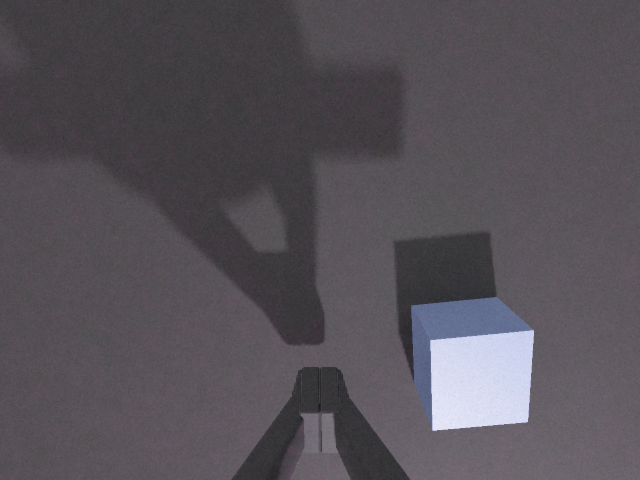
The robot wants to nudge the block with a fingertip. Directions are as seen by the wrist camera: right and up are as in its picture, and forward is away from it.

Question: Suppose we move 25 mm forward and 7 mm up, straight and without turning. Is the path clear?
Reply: No.

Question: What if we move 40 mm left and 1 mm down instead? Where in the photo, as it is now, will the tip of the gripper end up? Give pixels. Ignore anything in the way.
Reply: [230, 388]

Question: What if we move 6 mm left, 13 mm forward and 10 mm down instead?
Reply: [306, 393]

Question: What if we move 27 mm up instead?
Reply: [319, 323]

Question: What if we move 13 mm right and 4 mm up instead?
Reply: [348, 375]

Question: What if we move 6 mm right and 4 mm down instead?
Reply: [334, 394]

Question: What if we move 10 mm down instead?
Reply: [319, 406]
